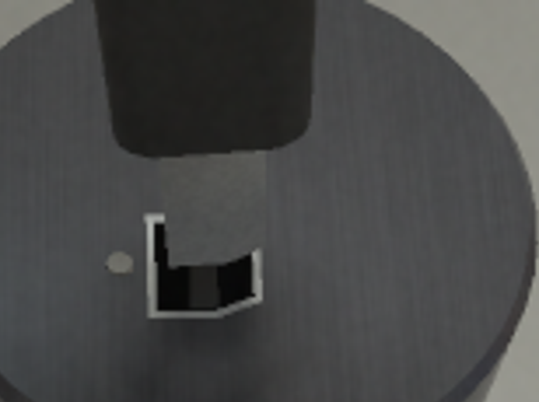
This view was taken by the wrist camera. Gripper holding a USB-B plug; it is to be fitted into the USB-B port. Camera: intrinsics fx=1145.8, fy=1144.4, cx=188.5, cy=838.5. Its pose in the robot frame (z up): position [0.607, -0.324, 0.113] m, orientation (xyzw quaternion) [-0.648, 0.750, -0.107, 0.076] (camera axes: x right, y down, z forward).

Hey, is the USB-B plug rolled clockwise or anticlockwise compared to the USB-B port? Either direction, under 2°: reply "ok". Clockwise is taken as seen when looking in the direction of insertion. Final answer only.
ok
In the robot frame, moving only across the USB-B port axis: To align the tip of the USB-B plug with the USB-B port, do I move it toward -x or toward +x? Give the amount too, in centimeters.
0.03 cm +x
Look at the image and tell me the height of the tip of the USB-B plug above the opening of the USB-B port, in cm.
0.47
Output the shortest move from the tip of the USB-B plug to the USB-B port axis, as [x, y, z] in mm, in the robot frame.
[0.3, 0.7, 0.0]
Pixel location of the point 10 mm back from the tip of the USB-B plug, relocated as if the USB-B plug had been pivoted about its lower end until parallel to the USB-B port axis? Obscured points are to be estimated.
(222, 106)
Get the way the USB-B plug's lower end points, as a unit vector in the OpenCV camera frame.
[0.06, 0.25, 0.97]
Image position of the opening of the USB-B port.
(204, 266)
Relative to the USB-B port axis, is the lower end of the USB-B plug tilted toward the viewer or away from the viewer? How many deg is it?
1° away
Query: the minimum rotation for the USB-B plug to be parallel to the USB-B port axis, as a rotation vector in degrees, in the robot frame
[5, 0, 0]
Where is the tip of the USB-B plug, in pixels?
(215, 222)
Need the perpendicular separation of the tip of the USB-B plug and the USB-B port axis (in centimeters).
0.07
